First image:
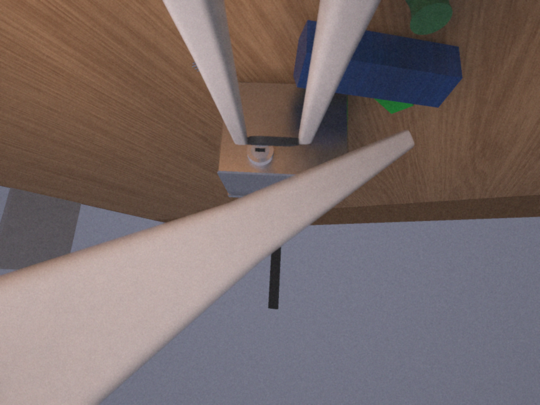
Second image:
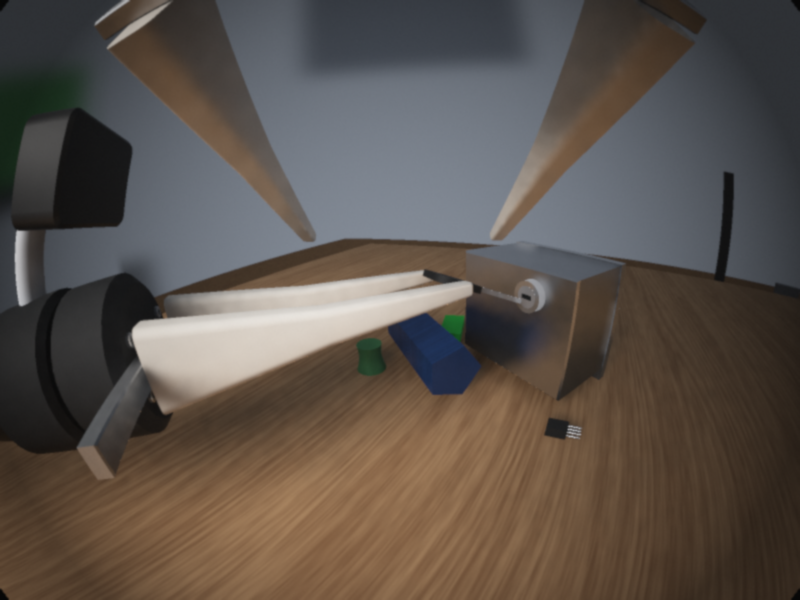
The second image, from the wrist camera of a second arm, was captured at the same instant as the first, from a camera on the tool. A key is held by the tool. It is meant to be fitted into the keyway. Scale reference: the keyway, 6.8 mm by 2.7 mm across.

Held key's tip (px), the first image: (258, 145)
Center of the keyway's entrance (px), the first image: (260, 150)
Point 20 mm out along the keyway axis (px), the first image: (258, 135)
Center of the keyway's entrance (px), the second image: (526, 297)
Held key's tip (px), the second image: (520, 301)
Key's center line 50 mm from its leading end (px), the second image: (436, 276)
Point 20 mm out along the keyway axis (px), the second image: (500, 305)
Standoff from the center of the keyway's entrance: 5.7 mm
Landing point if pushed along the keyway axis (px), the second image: (526, 298)
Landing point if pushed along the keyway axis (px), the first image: (259, 148)
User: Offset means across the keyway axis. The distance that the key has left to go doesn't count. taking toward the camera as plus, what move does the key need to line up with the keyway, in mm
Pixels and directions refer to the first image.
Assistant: +0.9 mm
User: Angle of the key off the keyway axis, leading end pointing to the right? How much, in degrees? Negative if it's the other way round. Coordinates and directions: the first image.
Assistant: -9
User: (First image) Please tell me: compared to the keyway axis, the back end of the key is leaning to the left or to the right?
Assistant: Right
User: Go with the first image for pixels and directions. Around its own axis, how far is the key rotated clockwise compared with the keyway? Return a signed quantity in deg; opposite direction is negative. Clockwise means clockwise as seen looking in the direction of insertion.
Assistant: -3
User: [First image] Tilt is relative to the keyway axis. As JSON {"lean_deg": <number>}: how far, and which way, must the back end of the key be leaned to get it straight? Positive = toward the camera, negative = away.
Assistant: {"lean_deg": -24}
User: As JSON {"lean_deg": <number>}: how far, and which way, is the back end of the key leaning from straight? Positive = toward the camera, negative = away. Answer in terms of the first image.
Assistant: {"lean_deg": 24}
